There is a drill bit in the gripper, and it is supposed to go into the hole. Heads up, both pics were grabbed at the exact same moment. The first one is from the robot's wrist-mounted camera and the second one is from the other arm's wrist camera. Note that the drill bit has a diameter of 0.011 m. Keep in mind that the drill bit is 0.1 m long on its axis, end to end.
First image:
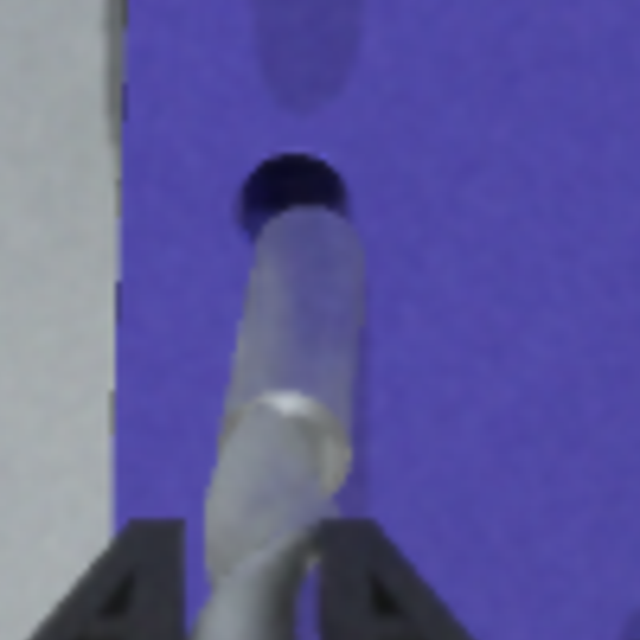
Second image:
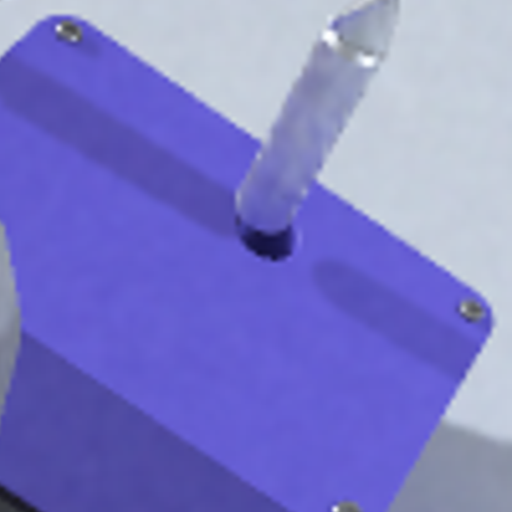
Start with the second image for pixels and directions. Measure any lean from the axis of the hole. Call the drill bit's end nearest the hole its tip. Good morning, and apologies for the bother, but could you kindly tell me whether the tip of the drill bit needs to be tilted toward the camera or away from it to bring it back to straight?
Away
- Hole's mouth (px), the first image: (294, 207)
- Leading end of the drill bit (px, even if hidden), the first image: (309, 254)
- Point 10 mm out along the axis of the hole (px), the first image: (295, 243)
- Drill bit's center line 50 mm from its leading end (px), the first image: (279, 489)
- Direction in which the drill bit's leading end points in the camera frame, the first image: [0.07, -0.34, 0.94]
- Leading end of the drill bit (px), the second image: (261, 212)
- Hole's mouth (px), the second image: (269, 232)
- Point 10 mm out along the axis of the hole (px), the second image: (287, 200)
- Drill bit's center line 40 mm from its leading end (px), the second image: (346, 57)
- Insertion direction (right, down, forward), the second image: [-0.40, 0.51, 0.76]
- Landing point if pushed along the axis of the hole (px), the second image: (252, 228)
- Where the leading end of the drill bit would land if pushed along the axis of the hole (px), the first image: (308, 235)
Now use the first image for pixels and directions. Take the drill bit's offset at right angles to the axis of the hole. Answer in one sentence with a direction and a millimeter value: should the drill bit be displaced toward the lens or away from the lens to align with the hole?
It should be displaced 3.1 mm toward the lens.
